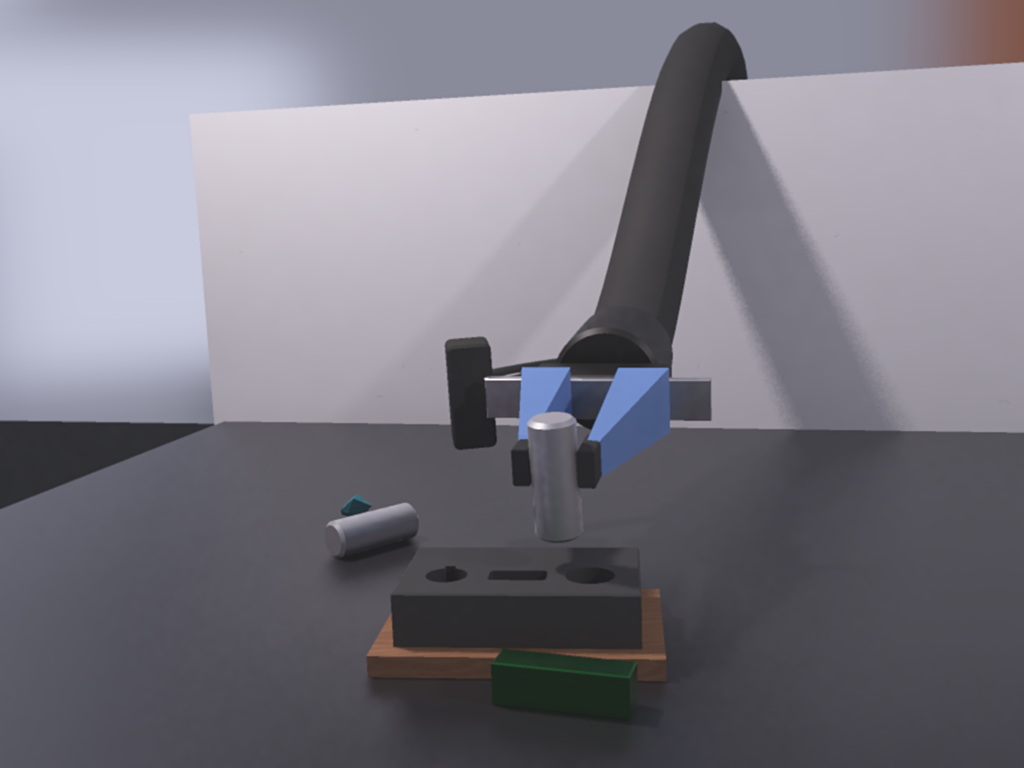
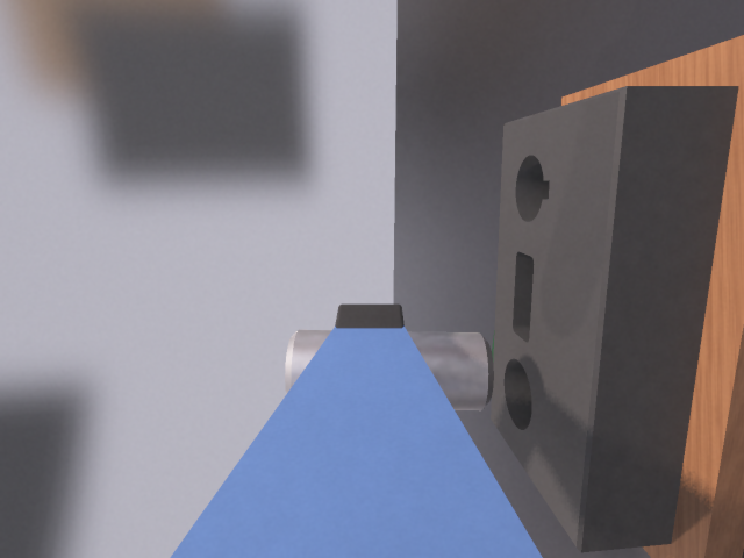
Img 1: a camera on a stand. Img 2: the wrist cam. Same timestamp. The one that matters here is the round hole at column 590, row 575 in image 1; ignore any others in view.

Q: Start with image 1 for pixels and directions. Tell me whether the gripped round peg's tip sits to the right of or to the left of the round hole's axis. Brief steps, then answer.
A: Tip at [559, 535], round hole at [590, 575]
Gap along the axis ≈ 15.6 mm
Pushed straight in, it lands at [560, 566]
Its miss has a component of 29.4 px to the left
Scale that way ≈ 2.13 px/mm
Offset = 29.4 / 2.13 = 13.8 mm
So: left
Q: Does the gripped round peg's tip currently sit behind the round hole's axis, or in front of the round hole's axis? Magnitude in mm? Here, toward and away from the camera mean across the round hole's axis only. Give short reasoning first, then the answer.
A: Image 1: tip at [559, 535], round hole at [590, 575]
Image 2: tip at [485, 371], round hole at [517, 393]
Let g be the gap along the axis, d the offset away from image 1's camera, and s the offset to the right in image 1
s ≈ -13.8 mm
In image 1 it looks 19.0 mm out along the axis: 0.94 g + 0.33 d = 19.0
In image 2 it looks 8.1 mm out along the axis: 0.93 g - 0.33 d + 0.15 s = 8.1
Solving: g = 15.6 mm, d = 13.1 mm
So: behind, 13.1 mm
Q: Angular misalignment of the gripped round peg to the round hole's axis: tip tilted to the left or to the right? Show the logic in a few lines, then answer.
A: Tip at [559, 535]
50 mm back along its center line: [552, 434]
If it were straight, that would be at [556, 431]
The difference has a component of 4.1 px to the left
At about 2.16 px/mm, that's 4.1 / 2.16 = 1.9 mm
Its back end leans asin(1.9 / 50) = 2° that way, so its tip points to the right
So: right
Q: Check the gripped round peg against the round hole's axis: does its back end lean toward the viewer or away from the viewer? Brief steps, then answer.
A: If it were straight, the gripped round peg would be seen about 73° from end-on
It's seen about 67° from end-on
Its back end leans 73 - 67 = 6° toward the viewer, so its tip points away from the viewer
So: toward
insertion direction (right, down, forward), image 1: [0.03, 0.99, 0.16]
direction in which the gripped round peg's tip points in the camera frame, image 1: [0.08, 0.97, 0.25]
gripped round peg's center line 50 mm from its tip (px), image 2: [318, 368]
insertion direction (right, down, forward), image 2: [0.99, -0.04, 0.09]
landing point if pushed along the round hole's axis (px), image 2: [535, 368]
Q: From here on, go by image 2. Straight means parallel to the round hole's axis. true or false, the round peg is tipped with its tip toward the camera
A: true
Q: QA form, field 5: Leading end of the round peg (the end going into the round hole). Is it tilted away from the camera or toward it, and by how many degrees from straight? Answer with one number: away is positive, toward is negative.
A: -4°
